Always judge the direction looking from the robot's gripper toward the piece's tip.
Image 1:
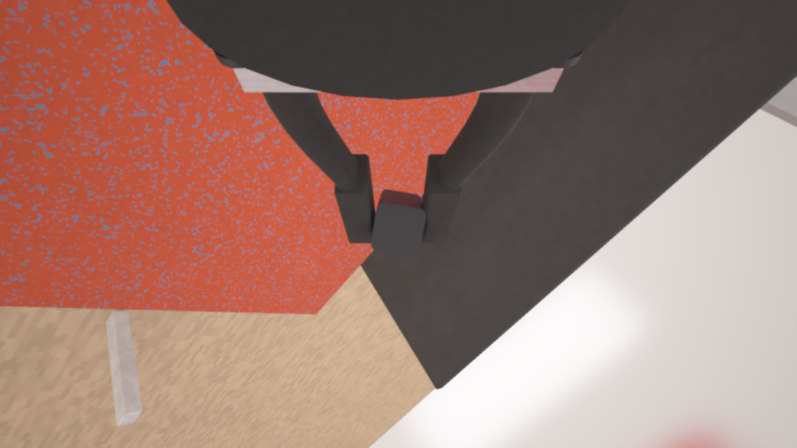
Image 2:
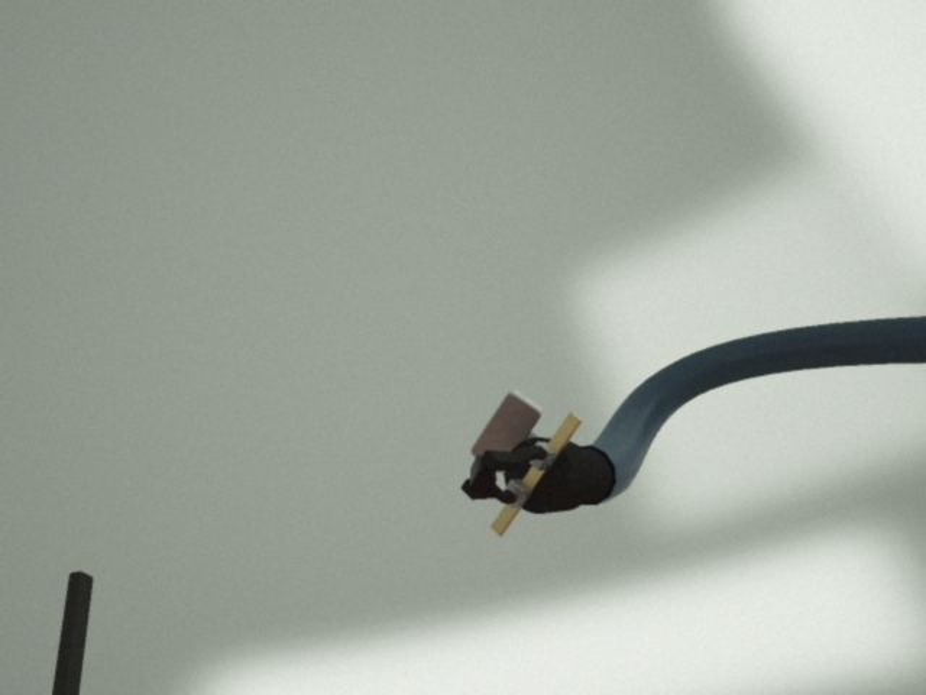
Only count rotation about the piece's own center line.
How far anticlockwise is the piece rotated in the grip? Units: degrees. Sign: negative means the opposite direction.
-10
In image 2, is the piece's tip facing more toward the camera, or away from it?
toward
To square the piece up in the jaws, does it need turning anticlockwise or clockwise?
anticlockwise
